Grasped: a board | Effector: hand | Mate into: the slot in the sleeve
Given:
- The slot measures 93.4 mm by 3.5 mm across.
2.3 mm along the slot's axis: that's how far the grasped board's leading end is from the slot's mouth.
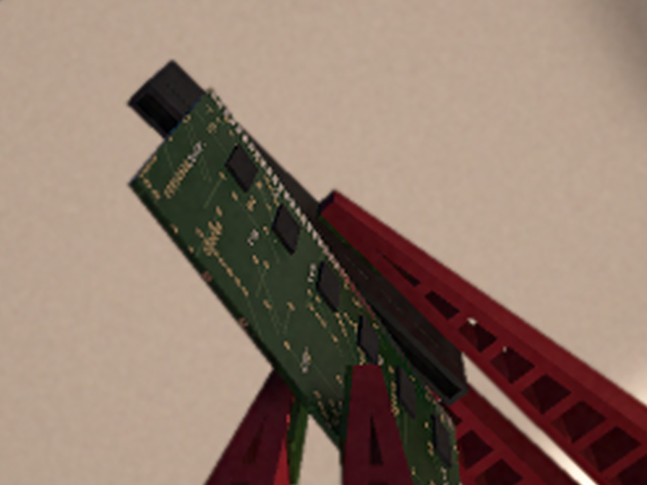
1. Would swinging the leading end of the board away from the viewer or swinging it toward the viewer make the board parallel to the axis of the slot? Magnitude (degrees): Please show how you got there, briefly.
Leading end at [340, 270]
50 mm back along its center line: [321, 407]
If it were straight, that would be at [329, 402]
The difference has a component of 6.6 px away from the viewer
At about 5.42 px/mm, that's 6.6 / 5.42 = 1.2 mm
Its rear end leans asin(1.2 / 50) = 1° that way, so its leading end points toward the viewer
Answer: Away, 1 degree
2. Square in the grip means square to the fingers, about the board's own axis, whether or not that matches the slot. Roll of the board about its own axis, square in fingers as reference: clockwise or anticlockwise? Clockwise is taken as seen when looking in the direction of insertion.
Anticlockwise
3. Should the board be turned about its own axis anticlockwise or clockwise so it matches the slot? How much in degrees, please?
Anticlockwise, 11 degrees
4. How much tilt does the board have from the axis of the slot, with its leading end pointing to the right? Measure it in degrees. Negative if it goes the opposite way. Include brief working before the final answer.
Leading end at [340, 270]
50 mm back along its center line: [321, 407]
If it were straight, that would be at [329, 402]
The difference has a component of 7.3 px to the left
At about 6.39 px/mm, that's 7.3 / 6.39 = 1.1 mm
Its rear end leans asin(1.1 / 50) = 1° that way, so its leading end points to the right
Answer: 1
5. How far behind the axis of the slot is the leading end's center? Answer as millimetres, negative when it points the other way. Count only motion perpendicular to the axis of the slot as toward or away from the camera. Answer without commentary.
1.3
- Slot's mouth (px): [309, 256]
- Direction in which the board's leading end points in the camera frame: [0.04, -0.42, 0.91]
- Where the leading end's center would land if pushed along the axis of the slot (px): [340, 266]
